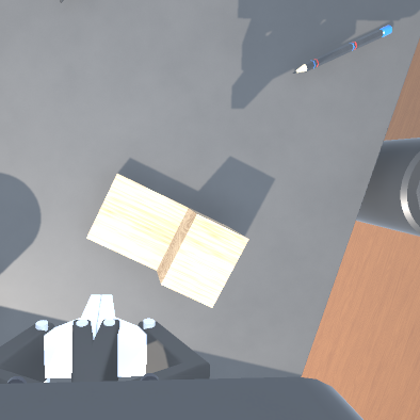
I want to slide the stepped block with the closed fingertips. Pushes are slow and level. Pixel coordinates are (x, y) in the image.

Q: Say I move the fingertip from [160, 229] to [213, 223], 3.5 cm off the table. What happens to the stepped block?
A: It slides, and turns clockwise by about 20° (seen from above).
